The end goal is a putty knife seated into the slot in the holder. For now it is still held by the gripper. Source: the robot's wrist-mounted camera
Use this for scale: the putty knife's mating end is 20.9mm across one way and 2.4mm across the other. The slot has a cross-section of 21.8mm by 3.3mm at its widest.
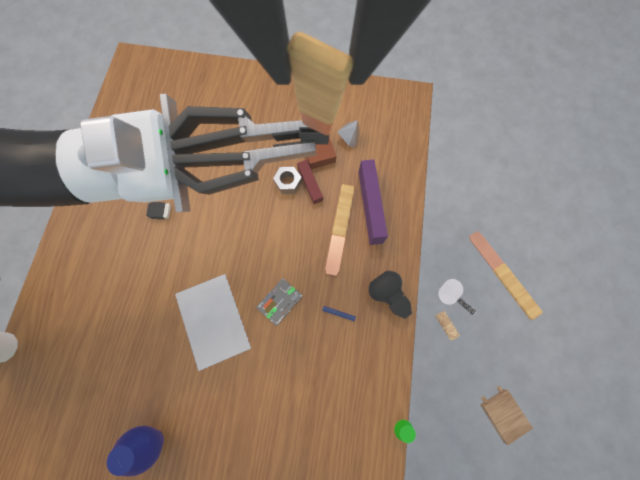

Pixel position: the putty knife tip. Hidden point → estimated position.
(315, 129)
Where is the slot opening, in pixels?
(314, 130)
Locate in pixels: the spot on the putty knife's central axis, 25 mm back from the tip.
(316, 123)
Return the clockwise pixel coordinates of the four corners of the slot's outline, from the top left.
(300, 128), (327, 128), (327, 132), (300, 132)
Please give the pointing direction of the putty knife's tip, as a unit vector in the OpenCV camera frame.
[-0.02, -0.15, 0.99]
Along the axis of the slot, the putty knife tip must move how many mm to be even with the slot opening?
Can't tell exactly from nearly end-on: probably 9 to 40 mm. A side view would help.
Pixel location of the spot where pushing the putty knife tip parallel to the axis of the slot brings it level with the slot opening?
(316, 135)
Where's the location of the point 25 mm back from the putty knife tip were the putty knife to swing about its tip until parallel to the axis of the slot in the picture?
(315, 120)
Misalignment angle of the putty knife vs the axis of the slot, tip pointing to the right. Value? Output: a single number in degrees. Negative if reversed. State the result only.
-1.4
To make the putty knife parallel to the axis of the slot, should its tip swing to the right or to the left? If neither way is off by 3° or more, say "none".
none
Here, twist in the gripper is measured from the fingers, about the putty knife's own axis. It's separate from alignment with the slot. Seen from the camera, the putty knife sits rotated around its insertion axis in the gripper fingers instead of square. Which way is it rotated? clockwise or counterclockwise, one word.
clockwise
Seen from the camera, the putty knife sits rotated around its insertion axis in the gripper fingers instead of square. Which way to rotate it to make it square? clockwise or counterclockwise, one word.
counterclockwise
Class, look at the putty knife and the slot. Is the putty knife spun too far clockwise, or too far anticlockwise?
clockwise
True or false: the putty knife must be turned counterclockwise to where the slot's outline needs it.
True
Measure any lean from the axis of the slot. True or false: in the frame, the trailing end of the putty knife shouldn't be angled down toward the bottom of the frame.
True
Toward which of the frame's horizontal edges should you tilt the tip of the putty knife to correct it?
Toward the bottom edge
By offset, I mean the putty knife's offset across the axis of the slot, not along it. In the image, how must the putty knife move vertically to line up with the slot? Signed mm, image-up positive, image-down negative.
+3.6 mm
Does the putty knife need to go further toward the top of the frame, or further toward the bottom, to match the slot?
Further toward the top
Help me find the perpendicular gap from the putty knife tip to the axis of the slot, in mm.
4.0
